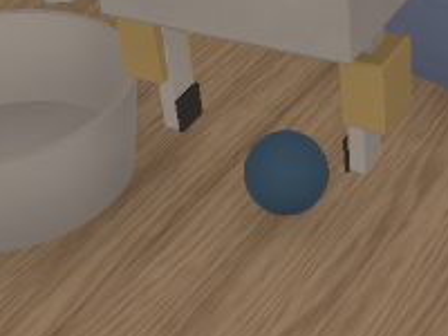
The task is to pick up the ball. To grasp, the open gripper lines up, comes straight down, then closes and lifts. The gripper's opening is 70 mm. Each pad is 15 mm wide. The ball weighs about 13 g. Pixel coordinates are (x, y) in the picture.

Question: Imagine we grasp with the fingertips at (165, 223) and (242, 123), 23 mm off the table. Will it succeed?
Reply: No
